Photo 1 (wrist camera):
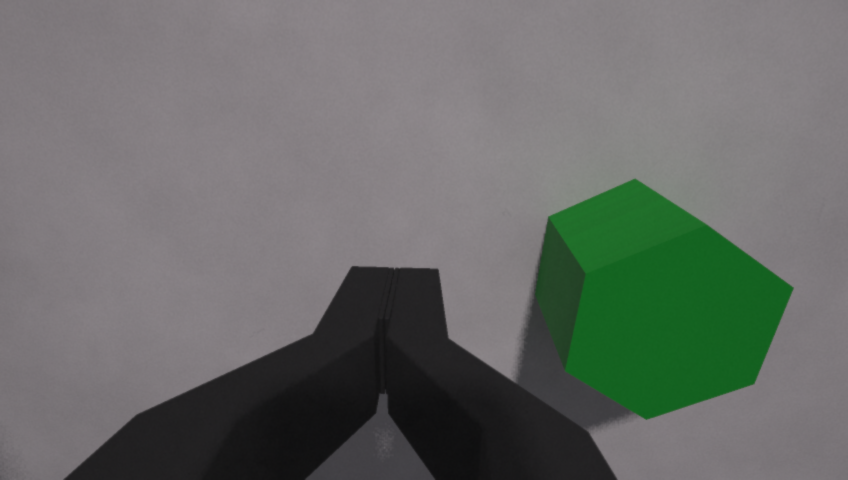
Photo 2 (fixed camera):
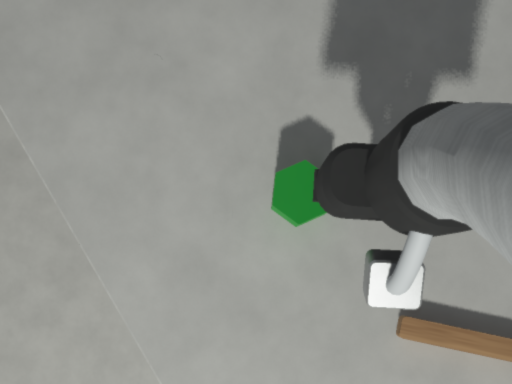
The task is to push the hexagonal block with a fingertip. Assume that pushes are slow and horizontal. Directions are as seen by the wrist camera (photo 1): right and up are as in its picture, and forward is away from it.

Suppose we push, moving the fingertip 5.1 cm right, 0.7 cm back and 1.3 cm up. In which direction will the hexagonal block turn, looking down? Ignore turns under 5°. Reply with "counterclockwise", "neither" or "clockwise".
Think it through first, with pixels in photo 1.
The push goes from [395, 301] to [607, 250].
In photo 1, it goes mostly right.
The center of mass is at [640, 291]. Projected to the push's height, it's at [663, 318].
The push's line passes above the center of mass.
Pushing right, above the center of mass, turns it clockwise.
Answer: clockwise

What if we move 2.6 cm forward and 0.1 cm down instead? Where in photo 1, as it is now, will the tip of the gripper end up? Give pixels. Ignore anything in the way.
[400, 292]

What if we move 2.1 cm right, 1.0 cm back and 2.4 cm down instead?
[483, 412]

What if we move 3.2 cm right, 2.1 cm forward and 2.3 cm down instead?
[507, 370]
